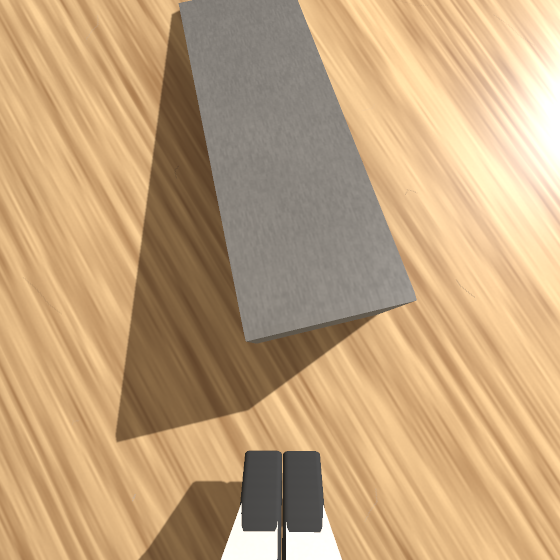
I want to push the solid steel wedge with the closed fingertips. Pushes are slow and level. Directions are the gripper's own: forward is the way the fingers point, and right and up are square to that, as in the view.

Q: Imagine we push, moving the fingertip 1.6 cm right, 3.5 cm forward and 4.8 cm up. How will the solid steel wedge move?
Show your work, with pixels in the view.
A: The push goes from (282, 474) to (337, 261).
In the view, it goes mostly up.
The center of mass is at (286, 186).
The push's line passes right of the center of mass.
Pushing up, right of the center of mass, turns it counterclockwise.
Answer: It slides, and turns counterclockwise by about 5° (seen from above).
